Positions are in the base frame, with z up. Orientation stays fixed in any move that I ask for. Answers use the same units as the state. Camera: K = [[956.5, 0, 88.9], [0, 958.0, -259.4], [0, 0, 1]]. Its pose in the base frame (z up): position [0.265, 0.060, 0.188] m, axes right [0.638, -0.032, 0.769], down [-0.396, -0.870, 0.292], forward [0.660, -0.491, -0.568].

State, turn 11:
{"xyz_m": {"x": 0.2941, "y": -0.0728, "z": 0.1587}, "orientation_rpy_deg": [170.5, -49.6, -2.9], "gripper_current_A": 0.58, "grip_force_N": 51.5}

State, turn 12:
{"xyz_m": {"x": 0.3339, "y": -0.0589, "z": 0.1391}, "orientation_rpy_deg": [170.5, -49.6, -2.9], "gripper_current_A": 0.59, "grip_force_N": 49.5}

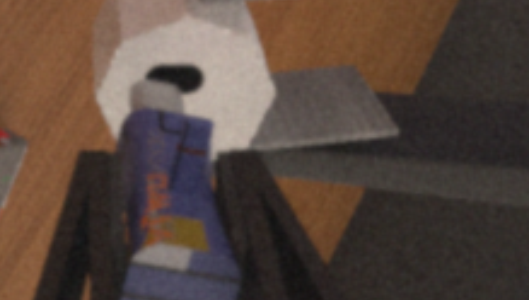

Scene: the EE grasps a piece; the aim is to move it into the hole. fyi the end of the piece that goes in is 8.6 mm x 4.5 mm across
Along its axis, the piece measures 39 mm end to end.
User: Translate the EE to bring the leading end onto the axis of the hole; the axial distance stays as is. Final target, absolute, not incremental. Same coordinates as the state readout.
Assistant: {"x": 0.3360, "y": -0.0601, "z": 0.1420}
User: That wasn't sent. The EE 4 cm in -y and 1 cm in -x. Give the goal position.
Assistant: {"x": 0.3239, "y": -0.0989, "z": 0.1391}
